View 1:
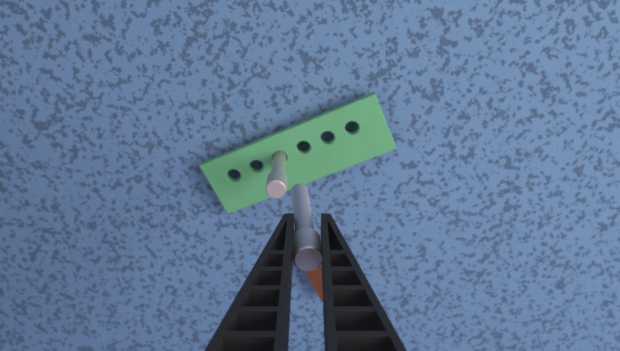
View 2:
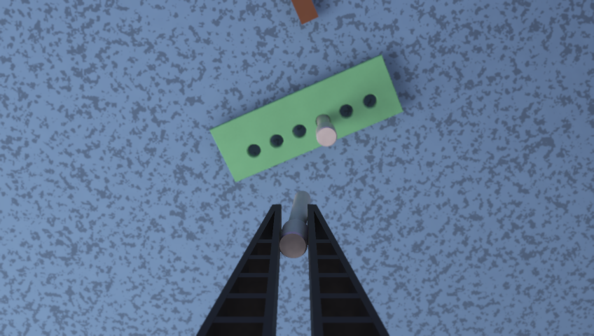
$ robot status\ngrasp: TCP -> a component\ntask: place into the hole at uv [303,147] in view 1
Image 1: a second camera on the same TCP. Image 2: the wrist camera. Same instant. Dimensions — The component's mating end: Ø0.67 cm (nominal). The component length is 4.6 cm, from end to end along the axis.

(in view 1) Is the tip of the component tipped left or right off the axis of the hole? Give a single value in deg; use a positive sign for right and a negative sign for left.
-4.7

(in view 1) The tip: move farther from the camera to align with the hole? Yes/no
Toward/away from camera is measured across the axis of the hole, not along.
Yes

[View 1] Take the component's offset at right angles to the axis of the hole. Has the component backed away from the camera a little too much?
No
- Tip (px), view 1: (299, 190)
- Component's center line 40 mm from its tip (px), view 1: (307, 249)
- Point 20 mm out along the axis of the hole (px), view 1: (302, 164)
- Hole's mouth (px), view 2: (299, 131)
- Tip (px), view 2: (302, 198)
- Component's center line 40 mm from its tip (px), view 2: (294, 238)
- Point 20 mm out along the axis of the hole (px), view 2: (300, 140)
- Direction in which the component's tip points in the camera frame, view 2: [0.08, -0.29, 0.95]
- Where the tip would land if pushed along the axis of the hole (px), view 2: (301, 153)
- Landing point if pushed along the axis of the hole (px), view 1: (301, 125)
